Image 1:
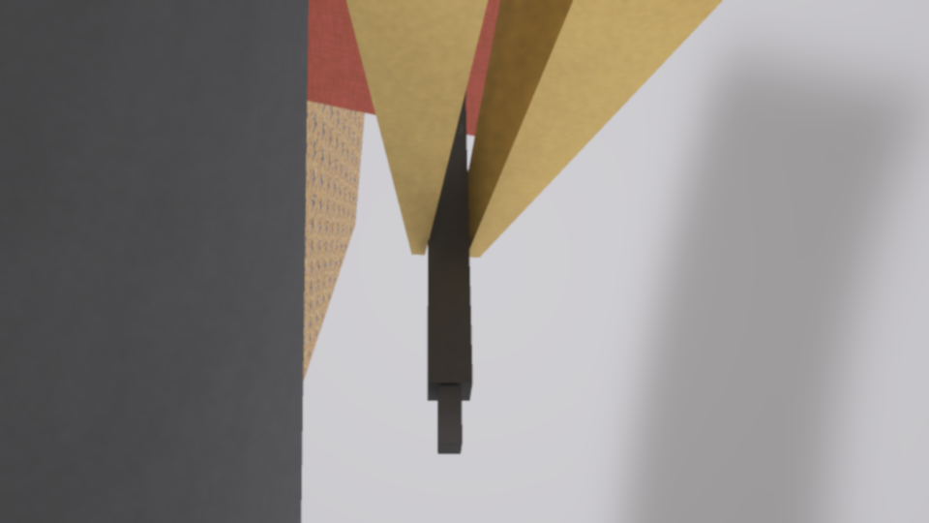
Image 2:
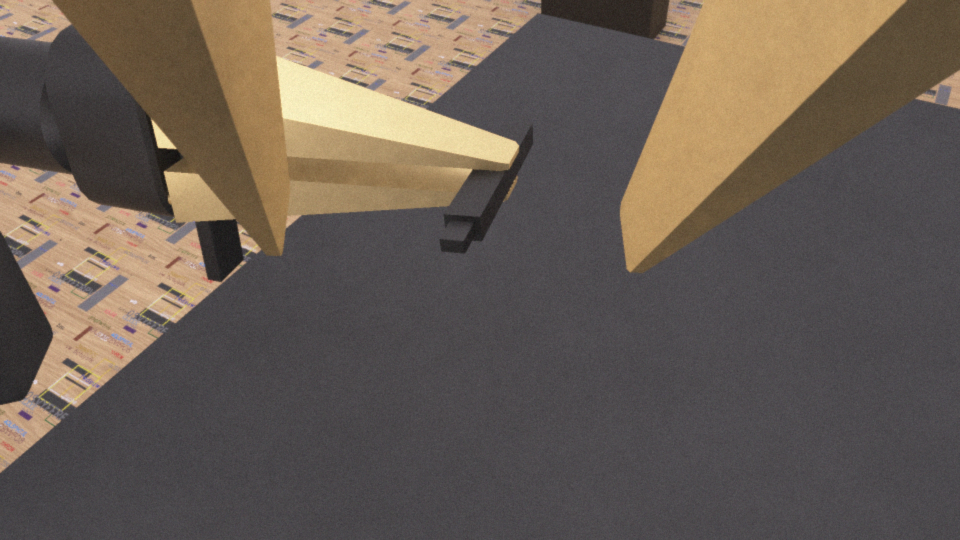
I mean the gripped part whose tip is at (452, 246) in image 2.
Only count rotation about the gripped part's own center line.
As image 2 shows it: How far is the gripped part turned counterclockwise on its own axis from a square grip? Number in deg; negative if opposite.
5

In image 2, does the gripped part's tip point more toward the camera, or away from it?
Toward
